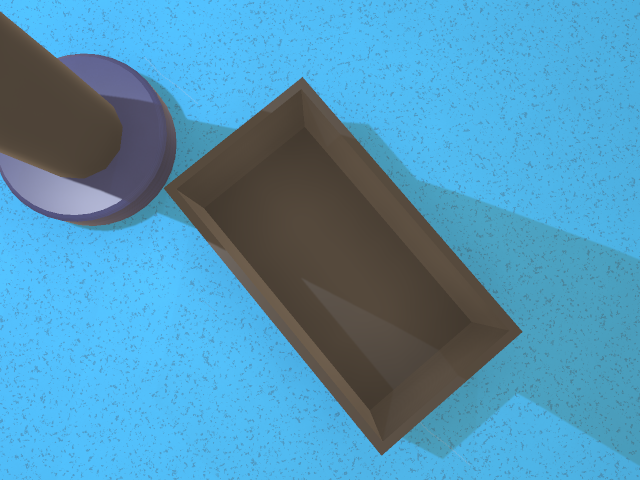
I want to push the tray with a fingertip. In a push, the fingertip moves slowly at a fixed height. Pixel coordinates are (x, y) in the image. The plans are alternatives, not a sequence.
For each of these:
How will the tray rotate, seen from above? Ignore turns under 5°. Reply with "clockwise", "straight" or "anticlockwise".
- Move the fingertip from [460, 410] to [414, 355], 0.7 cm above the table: straight
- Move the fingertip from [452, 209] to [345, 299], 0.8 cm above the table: clockwise
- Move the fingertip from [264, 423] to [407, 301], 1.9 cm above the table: anticlockwise
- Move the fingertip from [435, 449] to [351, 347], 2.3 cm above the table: clockwise
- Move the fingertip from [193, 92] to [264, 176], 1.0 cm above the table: straight
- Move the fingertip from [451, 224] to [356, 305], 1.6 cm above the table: clockwise
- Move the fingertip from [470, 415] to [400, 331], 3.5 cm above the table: straight
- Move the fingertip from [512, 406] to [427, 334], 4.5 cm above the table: straight
